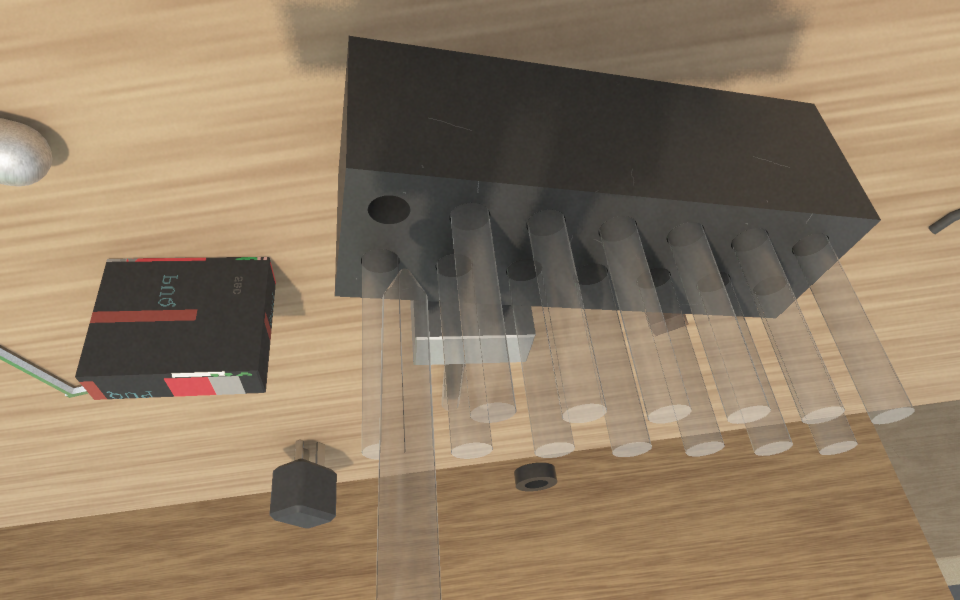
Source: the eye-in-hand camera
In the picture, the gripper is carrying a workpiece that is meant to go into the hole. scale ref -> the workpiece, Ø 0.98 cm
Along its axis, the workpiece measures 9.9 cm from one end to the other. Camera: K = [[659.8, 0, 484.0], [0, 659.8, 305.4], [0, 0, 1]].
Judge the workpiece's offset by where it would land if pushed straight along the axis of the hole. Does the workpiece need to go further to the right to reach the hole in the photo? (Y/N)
N
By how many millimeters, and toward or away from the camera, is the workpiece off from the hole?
1.9 mm toward the camera.
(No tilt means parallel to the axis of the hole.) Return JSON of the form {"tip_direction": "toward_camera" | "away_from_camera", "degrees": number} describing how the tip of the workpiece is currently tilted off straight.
{"tip_direction": "away_from_camera", "degrees": 11}
